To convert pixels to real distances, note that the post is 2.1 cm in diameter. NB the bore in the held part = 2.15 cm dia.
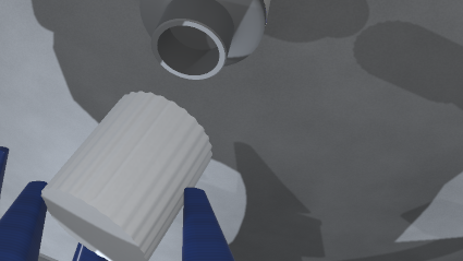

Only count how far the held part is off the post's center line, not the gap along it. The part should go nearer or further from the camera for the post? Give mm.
Nearer, 6.6 mm.
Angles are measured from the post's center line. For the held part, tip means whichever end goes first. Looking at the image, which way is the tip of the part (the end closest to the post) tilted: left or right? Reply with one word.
right
